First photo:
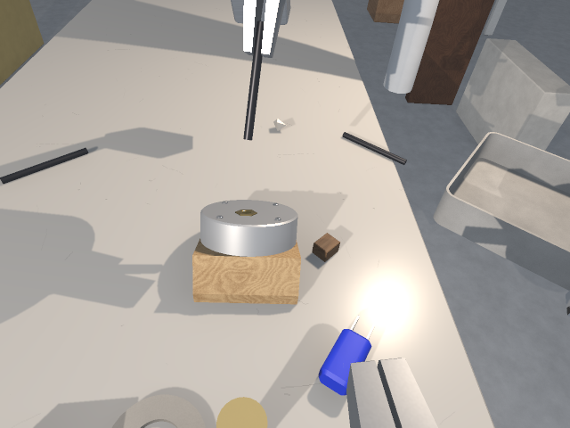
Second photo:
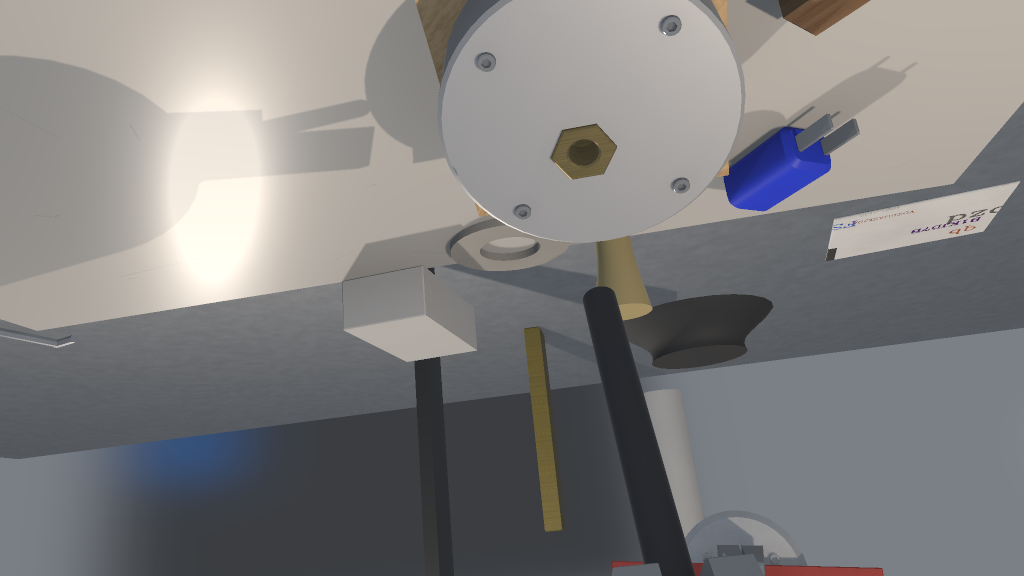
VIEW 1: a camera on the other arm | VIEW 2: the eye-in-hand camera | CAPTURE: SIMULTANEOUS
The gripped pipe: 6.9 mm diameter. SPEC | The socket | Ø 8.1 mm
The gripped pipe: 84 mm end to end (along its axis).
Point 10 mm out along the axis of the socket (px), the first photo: (246, 199)
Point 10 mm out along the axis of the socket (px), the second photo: (586, 175)
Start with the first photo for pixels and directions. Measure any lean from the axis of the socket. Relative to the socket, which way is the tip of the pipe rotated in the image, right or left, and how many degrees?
Left, 5 degrees
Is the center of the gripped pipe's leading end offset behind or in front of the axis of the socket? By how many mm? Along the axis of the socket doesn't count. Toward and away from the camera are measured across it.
Behind, 1.5 mm
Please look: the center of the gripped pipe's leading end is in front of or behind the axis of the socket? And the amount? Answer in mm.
Behind, 1.5 mm
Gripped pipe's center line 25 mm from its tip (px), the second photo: (623, 391)
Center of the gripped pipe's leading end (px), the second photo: (599, 298)
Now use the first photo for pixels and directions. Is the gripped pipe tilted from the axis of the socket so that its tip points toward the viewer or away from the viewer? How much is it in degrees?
Away, 1°
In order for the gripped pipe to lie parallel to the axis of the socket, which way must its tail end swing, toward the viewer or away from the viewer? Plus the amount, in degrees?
Away, 1°
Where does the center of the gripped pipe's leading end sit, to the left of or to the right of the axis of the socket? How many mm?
Left, 0.6 mm
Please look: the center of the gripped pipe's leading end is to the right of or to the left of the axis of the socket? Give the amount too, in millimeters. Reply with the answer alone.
Left, 0.6 mm
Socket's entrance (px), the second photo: (583, 154)
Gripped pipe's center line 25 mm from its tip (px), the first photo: (251, 106)
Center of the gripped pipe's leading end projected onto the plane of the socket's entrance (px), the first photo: (245, 211)
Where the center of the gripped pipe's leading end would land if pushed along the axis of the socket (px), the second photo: (580, 149)
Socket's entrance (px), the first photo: (246, 211)
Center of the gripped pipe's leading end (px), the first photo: (247, 139)
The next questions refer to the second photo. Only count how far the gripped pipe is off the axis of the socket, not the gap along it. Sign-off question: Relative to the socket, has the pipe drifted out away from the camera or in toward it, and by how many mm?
In toward the camera, 1.4 mm
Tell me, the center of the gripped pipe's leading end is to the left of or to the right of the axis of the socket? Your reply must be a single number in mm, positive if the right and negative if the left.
-0.7
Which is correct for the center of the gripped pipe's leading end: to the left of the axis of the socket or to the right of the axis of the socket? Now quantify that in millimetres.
Left, 0.7 mm
